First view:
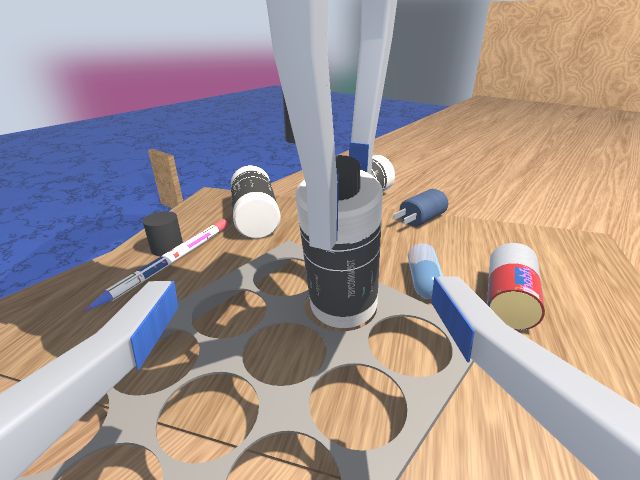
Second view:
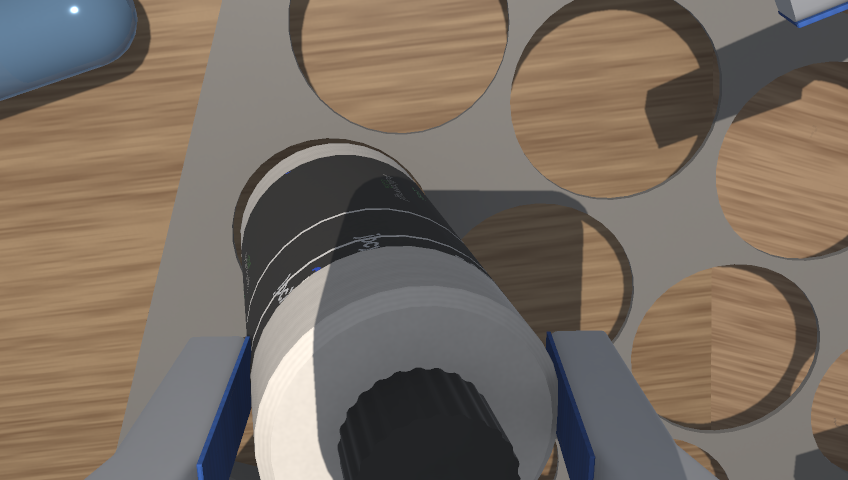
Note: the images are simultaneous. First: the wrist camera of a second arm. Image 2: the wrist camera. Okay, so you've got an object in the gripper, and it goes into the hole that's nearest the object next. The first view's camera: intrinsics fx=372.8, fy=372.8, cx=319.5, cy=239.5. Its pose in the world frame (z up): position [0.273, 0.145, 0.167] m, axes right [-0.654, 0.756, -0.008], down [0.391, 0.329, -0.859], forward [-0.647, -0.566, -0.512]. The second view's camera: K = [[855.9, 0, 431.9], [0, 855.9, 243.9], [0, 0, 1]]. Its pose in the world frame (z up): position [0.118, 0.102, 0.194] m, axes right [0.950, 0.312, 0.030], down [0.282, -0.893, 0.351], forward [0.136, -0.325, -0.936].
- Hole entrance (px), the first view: (340, 305)
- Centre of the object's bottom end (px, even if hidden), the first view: (343, 302)
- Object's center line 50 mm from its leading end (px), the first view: (341, 244)
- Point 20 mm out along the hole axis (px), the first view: (340, 280)
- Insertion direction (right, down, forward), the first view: [0.01, 0.86, 0.51]
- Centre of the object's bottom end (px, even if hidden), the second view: (336, 232)
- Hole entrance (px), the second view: (334, 237)
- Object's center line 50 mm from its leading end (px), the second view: (371, 323)
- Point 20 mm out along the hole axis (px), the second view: (327, 269)
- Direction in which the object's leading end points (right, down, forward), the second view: [-0.23, -0.33, 0.92]
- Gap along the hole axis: 4.0 mm
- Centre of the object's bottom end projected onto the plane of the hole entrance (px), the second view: (337, 227)
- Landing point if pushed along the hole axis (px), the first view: (343, 306)

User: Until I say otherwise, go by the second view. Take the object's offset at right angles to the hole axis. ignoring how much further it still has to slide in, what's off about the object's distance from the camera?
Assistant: it's too close

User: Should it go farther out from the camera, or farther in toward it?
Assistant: Farther out from the camera, 2.7 mm.

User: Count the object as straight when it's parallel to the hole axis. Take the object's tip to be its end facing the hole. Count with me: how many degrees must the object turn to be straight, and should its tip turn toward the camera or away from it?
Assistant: 4 degrees, toward the camera.

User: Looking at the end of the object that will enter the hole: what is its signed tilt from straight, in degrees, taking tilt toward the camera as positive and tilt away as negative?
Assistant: -4°

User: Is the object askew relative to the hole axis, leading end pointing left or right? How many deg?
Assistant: Left, 11°

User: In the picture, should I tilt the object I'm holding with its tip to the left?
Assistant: No

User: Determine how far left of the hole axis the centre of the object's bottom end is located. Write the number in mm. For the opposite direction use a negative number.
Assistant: -0.2

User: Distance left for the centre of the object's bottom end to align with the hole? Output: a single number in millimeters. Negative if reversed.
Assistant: 0.2

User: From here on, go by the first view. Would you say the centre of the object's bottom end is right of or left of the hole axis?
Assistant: Right

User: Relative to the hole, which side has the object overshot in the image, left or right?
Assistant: Right
